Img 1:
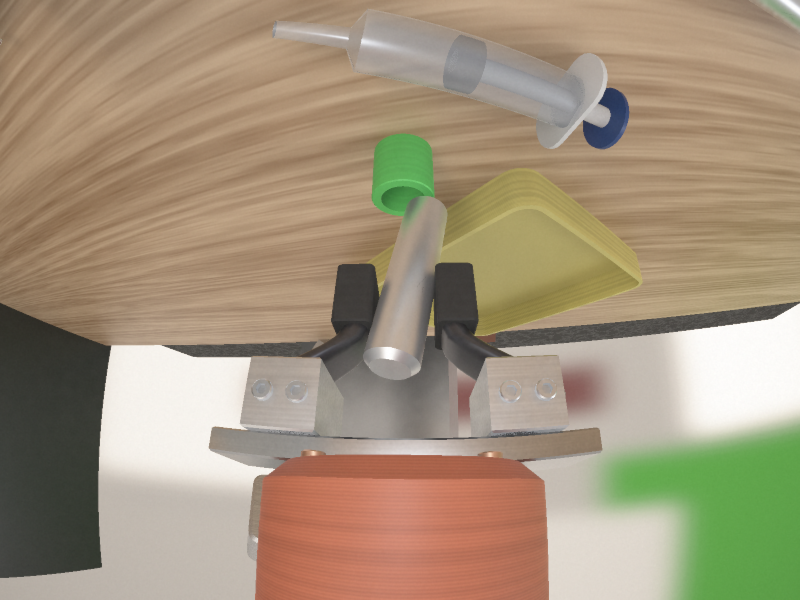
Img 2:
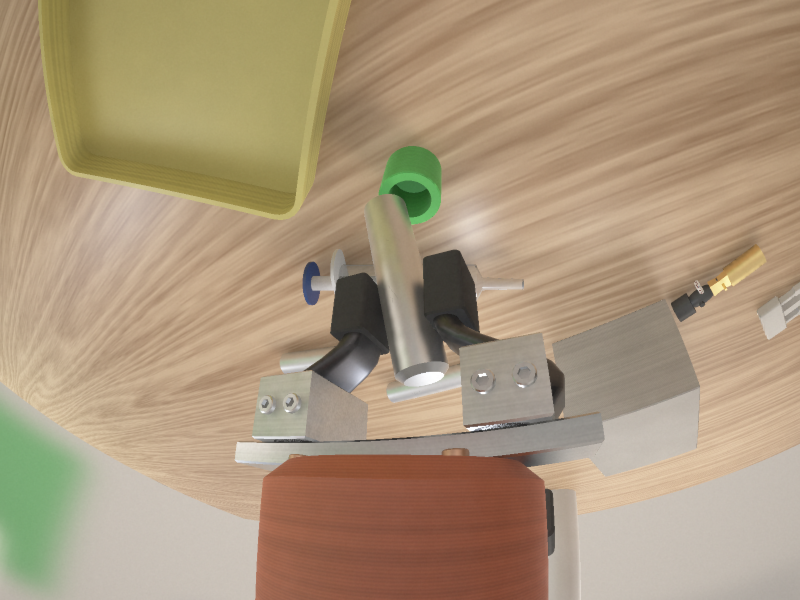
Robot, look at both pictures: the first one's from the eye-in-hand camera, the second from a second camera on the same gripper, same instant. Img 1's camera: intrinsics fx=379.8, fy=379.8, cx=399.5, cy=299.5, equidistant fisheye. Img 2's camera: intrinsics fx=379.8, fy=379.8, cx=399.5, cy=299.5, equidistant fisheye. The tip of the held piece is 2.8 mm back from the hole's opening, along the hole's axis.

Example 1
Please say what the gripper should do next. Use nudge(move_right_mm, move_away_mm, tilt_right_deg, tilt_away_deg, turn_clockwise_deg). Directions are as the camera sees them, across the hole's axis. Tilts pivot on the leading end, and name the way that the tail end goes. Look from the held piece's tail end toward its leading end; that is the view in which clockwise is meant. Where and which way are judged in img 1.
nudge(-8.2, -2.2, 10, 18, 0)
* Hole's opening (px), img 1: [403, 199]
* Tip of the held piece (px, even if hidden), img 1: [427, 209]
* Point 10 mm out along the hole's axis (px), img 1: [403, 223]
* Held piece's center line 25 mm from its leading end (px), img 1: [415, 260]
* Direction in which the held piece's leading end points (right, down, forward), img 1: [0.19, -0.77, 0.61]
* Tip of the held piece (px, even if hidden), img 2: [384, 205]
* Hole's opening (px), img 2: [409, 199]
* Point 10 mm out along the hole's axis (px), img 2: [407, 215]
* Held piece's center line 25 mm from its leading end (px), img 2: [397, 263]
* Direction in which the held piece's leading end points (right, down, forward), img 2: [-0.19, -0.85, 0.50]
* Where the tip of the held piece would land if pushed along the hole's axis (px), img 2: [385, 201]
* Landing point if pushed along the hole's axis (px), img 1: [426, 202]
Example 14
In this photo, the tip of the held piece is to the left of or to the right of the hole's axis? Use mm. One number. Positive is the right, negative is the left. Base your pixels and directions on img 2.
-8
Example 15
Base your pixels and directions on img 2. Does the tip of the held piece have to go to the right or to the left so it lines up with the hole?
Right
